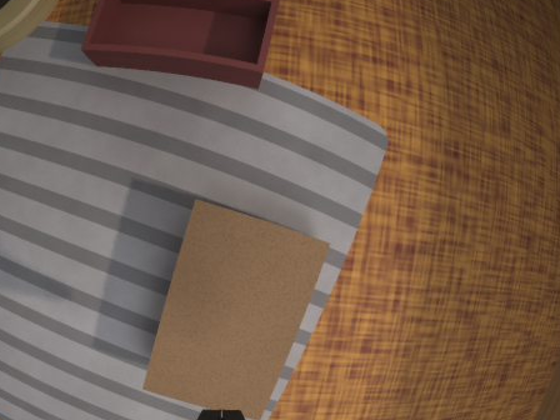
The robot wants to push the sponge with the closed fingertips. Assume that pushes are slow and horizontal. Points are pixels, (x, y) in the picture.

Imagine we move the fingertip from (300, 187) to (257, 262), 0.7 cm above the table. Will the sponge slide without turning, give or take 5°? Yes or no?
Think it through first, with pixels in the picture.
In the picture, it goes mostly down.
The center of mass is at (230, 313).
The push's line passes through the center of mass.
Pushing down, through the center of mass, slides it with almost no turn.
Answer: Yes
